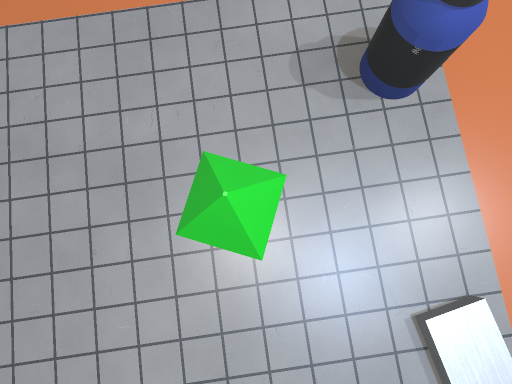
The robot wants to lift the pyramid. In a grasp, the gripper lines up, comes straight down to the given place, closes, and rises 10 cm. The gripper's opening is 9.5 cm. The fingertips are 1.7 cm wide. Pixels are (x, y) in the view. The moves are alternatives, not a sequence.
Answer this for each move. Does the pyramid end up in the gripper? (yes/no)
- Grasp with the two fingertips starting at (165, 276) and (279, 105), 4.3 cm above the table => no
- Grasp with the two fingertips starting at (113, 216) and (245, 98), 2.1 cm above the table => no
